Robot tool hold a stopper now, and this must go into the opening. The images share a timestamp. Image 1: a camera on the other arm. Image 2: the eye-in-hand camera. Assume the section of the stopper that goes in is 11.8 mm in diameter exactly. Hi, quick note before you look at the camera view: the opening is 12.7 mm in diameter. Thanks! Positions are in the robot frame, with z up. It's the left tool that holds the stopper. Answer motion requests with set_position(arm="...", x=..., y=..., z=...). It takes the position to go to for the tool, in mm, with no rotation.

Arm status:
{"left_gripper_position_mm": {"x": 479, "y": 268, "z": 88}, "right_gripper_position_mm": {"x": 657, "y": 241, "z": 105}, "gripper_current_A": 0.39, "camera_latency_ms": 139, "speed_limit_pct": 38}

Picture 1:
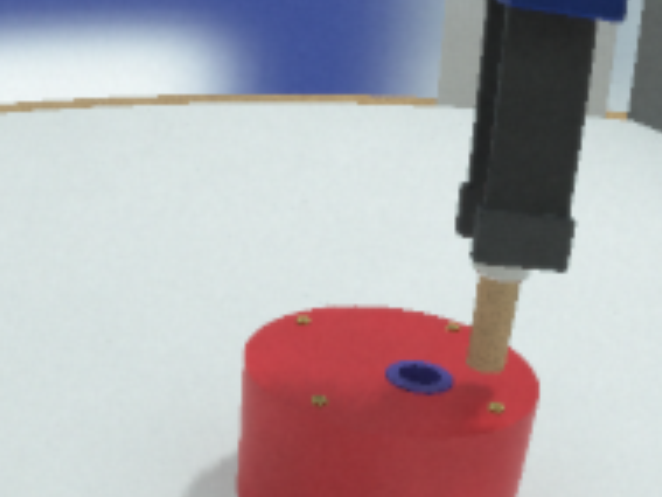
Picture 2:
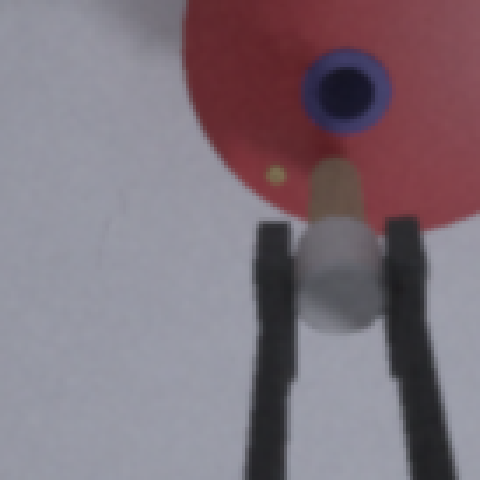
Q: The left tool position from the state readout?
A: {"x": 479, "y": 268, "z": 88}
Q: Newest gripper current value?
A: 0.39 A
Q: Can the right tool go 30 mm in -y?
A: set_position(arm="right", x=657, y=211, z=105)
